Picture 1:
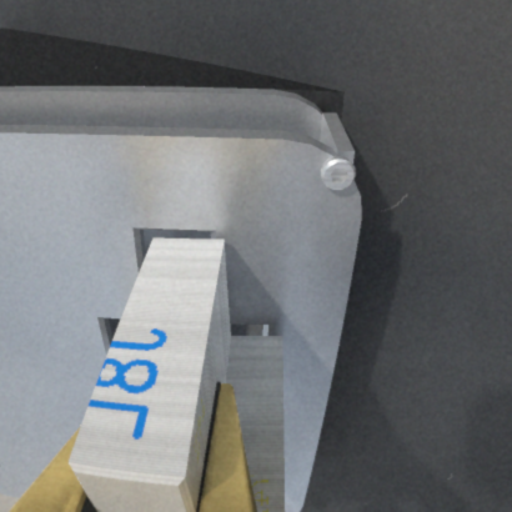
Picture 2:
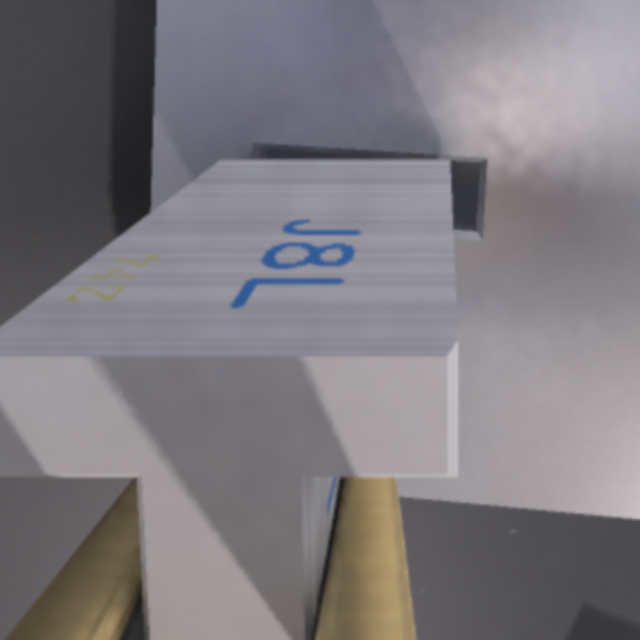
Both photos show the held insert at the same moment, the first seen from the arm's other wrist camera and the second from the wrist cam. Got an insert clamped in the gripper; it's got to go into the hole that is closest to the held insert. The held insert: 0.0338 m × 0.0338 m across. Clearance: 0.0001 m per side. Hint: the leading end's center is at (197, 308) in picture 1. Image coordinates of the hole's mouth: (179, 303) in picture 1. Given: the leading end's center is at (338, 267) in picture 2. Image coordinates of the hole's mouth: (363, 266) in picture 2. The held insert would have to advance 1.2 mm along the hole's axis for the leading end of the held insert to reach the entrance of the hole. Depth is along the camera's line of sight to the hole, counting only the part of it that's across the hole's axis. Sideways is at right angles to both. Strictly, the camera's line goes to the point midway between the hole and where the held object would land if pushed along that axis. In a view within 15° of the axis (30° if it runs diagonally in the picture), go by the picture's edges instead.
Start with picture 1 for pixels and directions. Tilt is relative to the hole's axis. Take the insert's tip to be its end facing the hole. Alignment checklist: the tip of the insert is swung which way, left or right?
right
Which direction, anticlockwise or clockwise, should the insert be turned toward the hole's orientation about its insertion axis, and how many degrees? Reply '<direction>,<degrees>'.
clockwise,3
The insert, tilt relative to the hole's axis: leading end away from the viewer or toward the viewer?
Away
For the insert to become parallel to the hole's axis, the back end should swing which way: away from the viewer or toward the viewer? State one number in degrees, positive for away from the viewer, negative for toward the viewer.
+2
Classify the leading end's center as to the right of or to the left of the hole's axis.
Right
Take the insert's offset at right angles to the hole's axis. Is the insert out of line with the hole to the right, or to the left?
right
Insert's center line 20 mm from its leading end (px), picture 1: (181, 384)
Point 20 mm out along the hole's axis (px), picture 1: (167, 381)
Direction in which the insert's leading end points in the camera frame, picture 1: [0.00, -0.38, 0.93]
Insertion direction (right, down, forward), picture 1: [-0.05, -0.42, 0.91]
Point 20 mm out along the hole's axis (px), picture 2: (332, 333)
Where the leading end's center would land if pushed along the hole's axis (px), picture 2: (339, 264)
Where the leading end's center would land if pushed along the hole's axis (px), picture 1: (197, 304)
